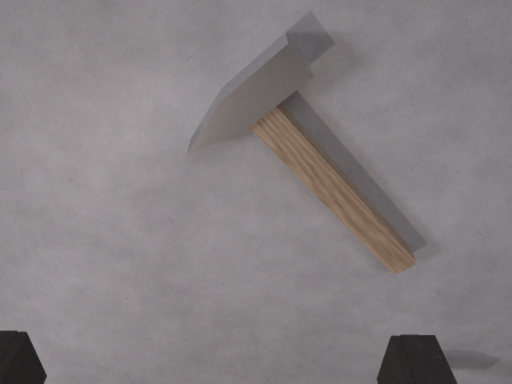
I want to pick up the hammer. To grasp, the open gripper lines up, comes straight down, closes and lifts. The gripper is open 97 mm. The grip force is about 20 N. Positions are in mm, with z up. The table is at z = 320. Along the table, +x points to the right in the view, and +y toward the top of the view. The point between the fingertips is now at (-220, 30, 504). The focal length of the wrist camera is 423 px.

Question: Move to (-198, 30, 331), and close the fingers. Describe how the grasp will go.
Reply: It's held firmly, and lifts cleanly.

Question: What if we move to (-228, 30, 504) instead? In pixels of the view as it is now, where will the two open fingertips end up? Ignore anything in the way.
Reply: (10, 354) and (355, 357)
